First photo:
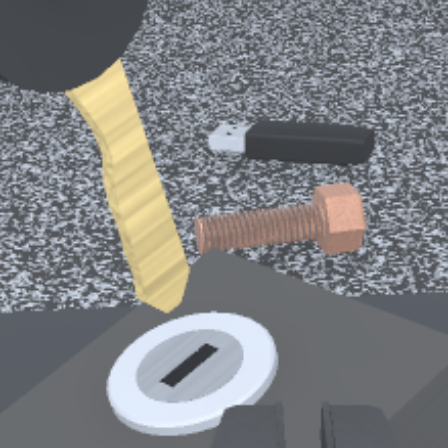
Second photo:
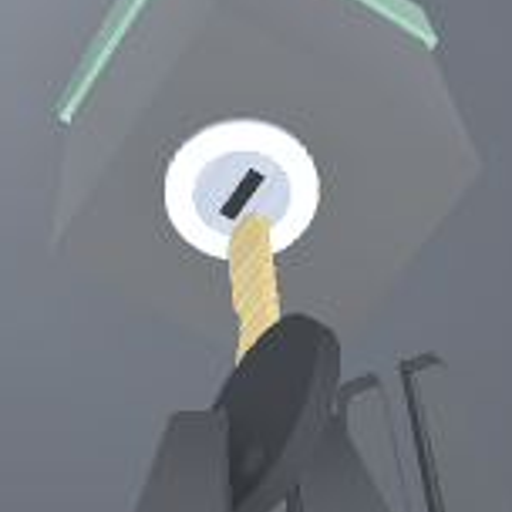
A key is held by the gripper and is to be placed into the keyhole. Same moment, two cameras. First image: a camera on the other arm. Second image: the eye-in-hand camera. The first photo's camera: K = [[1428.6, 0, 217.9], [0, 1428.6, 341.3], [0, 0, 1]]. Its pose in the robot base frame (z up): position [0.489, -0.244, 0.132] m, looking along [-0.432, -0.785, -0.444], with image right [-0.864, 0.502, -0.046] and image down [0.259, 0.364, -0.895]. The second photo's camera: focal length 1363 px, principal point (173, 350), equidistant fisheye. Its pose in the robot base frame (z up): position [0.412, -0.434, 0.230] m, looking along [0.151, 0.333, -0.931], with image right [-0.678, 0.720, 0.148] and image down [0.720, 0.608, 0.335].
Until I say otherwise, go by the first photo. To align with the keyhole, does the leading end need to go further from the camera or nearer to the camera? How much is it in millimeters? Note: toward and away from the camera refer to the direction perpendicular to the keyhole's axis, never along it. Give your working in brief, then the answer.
The first photo: leading end at (168, 305), keyhole at (189, 365)
The second photo: leading end at (244, 225), keyhole at (242, 194)
Let g be the gap along the axis, d the offset away from the first photo's camera, and s the offset to the right in the first photo
s ≈ 0.0 mm
In the first photo it looks 7.3 mm out along the axis: 0.8 g + 0.6 d = 7.3
In the second photo it looks 3.9 mm out along the axis: 0.46 g - 0.83 d - 0.31 s = 3.9
Solving: g = 8.9 mm, d = 0.3 mm
=> 0.3 mm nearer
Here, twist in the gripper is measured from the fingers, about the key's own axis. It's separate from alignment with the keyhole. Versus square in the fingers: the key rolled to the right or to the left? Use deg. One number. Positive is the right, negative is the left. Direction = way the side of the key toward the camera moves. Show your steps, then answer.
Across its leading end, its midline runs from (162, 311) to (175, 300)
Square in the fingers, that would run from (166, 311) to (171, 299)
So it's rolled about 32° to the left
=> -32
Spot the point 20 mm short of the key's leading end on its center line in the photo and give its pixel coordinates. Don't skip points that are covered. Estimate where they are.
(118, 161)
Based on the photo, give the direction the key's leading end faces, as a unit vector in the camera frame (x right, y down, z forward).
[0.25, 0.77, 0.59]
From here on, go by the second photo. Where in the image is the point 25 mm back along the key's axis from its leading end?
(254, 330)
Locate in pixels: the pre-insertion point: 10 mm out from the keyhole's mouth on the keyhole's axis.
(245, 230)
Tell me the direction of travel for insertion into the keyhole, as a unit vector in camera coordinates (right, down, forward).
[0.00, -0.56, 0.83]
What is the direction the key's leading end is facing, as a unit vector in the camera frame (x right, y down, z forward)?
[0.00, -0.56, 0.83]
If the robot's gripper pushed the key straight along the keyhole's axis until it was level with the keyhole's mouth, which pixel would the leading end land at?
(241, 193)
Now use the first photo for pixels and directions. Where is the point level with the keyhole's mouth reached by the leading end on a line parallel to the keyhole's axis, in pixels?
(189, 364)
